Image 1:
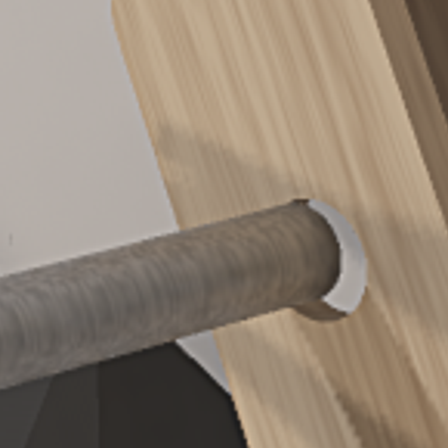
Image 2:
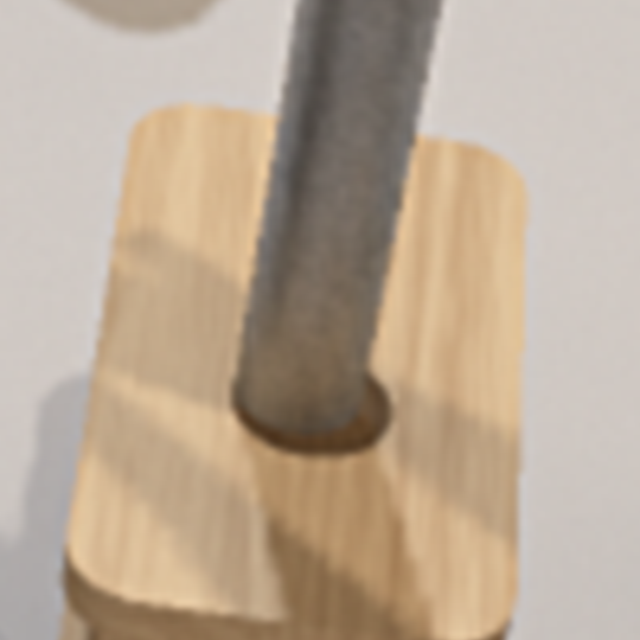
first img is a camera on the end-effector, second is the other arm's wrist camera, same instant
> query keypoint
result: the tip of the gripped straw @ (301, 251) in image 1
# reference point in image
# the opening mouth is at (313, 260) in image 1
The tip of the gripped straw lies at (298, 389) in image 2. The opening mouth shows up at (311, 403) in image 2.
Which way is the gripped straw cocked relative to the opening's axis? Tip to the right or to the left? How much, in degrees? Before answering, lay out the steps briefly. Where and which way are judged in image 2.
Tip at (298, 389)
30 mm back along its center line: (355, 81)
If it were straight, that would be at (355, 81)
The difference has a component of 0.0 px to the right
At about 13.65 px/mm, that's 0.0 / 13.65 = 0.0 mm
Its rear end leans asin(0.0 / 30) = 0° that way
Answer: 0 degrees

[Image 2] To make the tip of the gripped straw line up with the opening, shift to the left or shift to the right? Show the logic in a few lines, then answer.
Tip at (298, 389), opening at (311, 403)
Gap along the axis ≈ 0.1 mm
Pushed straight in, it lands at (298, 391)
Its miss has a component of 14.9 px to the left
Scale that way ≈ 12.63 px/mm
Offset = 14.9 / 12.63 = 1.2 mm
Answer: Right

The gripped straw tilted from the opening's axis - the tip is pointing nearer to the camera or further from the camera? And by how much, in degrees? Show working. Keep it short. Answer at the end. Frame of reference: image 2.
If it were straight, the gripped straw would be seen about 50° from end-on
It's seen about 50° from end-on
Its rear end leans 50 - 50 = 0°
Answer: 0 degrees

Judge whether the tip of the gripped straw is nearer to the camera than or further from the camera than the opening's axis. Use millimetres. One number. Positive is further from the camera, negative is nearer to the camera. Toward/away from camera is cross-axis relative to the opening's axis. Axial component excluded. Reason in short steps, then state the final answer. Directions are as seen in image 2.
Image 2: tip at (298, 389), opening at (311, 403)
Image 1: tip at (301, 251), opening at (313, 260)
Let g be the gap along the axis, d the offset away from image 2's camera, and s the offset to the right in image 2
s ≈ -1.2 mm
In image 2 it looks 0.8 mm out along the axis: 0.76 g + 0.65 d = 0.8
In image 1 it looks -1.2 mm across the axis (down is positive): -1.0 d + 0.07 s = -1.2
Solving: g = 0.1 mm, d = 1.1 mm
Answer: 1.1
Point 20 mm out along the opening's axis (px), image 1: (162, 301)
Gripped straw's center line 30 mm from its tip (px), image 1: (70, 313)
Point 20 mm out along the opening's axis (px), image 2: (348, 203)
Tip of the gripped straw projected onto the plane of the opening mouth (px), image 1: (302, 251)

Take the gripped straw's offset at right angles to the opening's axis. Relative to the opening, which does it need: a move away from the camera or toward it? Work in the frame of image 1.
toward

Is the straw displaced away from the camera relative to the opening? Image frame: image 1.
Yes
